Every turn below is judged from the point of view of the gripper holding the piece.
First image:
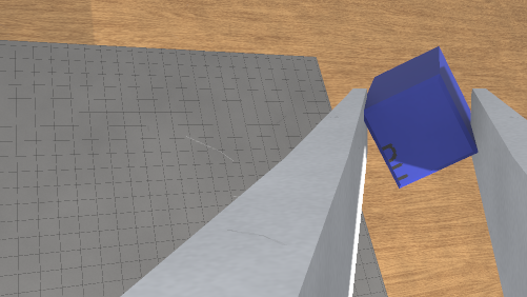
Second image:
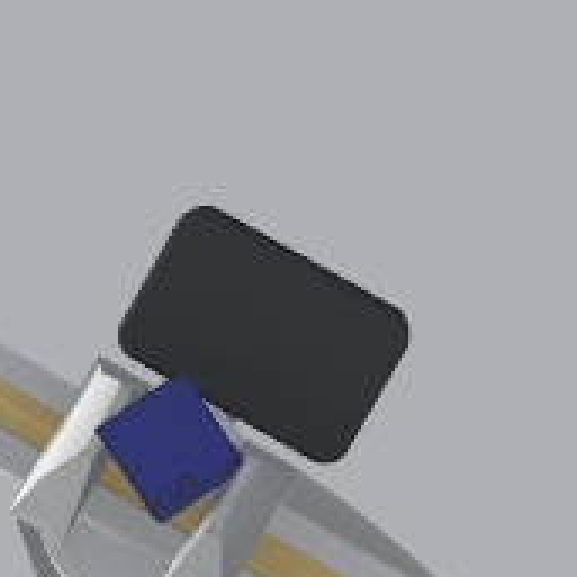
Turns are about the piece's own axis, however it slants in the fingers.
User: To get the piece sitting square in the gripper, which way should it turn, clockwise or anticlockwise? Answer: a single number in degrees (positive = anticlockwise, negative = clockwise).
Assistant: -26.5

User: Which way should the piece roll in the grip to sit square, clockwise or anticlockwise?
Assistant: clockwise
